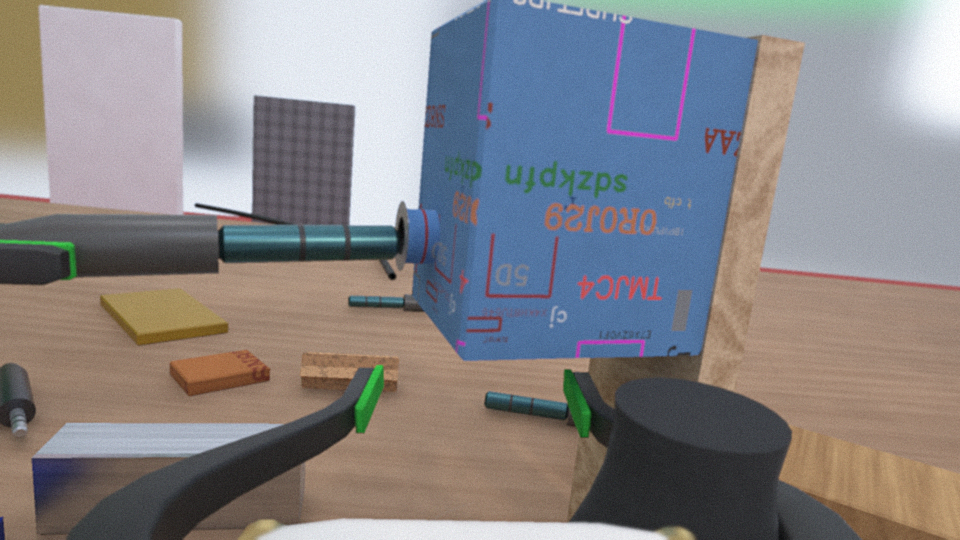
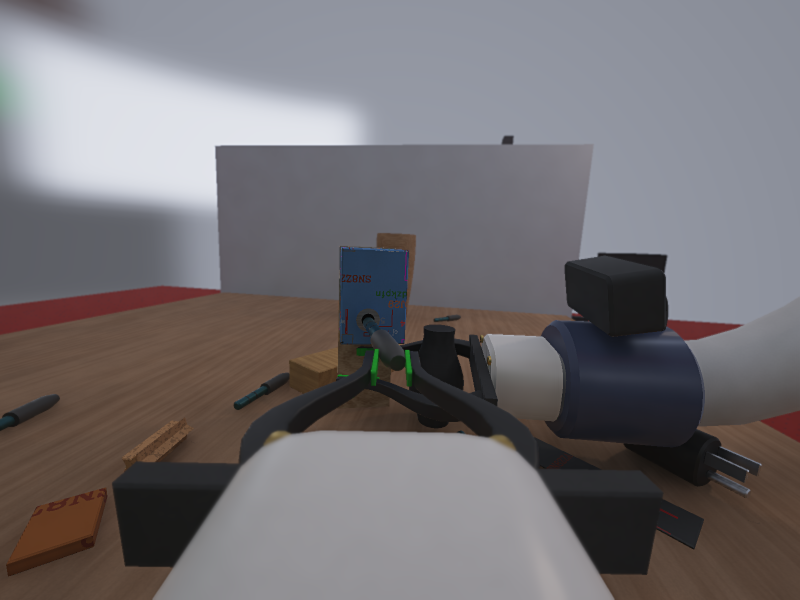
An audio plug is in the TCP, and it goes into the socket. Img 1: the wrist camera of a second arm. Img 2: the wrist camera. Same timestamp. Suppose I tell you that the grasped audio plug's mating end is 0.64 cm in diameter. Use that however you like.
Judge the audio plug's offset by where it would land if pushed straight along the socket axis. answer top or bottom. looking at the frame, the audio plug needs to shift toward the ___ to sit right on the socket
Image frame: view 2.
top
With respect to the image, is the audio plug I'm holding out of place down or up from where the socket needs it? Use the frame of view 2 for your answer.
down
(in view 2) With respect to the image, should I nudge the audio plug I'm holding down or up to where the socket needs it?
up
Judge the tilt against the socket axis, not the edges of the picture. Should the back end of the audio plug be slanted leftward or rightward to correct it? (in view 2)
It should be slanted leftward.
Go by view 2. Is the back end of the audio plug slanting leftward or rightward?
It slants rightward.
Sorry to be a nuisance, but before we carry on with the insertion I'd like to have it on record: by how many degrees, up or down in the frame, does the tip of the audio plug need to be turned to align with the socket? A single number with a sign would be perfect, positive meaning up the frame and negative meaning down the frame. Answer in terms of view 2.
-2°
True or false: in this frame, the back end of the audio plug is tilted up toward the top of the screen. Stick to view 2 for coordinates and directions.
False
